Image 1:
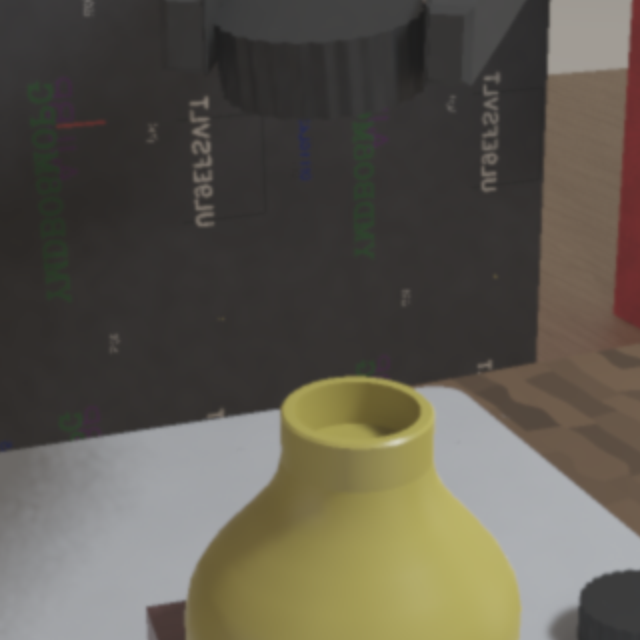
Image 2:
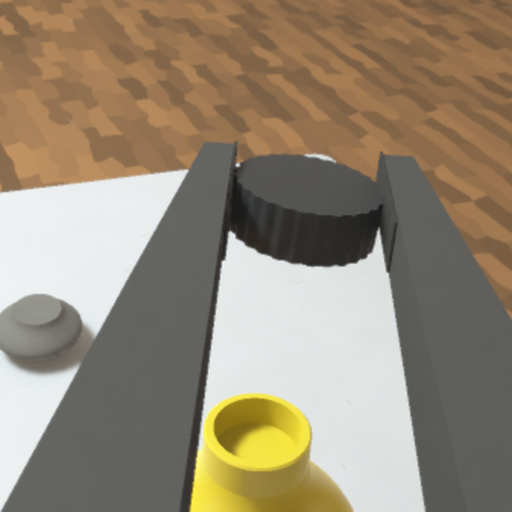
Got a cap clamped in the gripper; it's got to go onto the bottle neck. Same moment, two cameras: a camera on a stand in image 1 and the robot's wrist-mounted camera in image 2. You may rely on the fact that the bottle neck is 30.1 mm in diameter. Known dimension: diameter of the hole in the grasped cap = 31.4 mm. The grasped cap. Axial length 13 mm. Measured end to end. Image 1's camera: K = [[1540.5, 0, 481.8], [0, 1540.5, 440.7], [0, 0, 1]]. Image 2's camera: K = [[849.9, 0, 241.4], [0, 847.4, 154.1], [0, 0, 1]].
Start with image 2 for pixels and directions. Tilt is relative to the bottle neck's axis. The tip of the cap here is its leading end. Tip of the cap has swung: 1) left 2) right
1

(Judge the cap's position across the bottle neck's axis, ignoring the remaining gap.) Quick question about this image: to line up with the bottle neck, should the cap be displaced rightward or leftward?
It should be displaced leftward.

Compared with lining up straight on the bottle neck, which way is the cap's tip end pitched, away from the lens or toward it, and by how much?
Toward the lens, 5°
